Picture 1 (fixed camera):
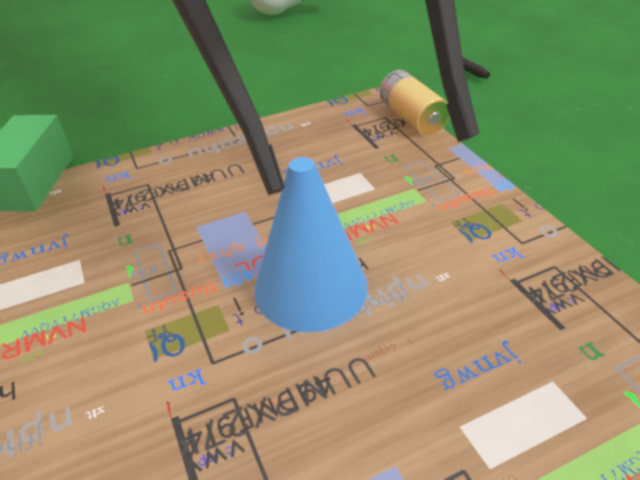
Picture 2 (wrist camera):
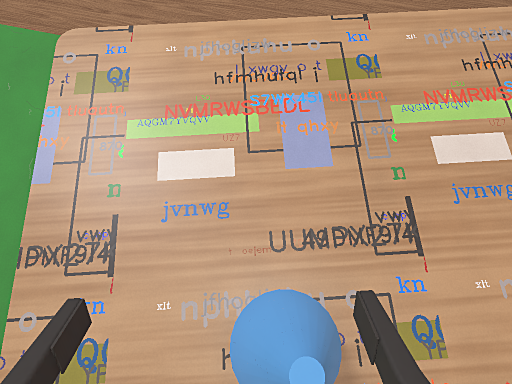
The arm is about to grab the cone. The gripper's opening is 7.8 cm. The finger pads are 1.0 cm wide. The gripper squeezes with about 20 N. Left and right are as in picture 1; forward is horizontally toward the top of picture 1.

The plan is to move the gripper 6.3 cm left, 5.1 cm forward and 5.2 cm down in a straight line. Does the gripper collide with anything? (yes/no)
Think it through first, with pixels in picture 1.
Path of the gripper's tip: (377, 163) to (245, 194)
Height above the table: 7.8 cm to 2.6 cm
Nothing is in the way.
Answer: no
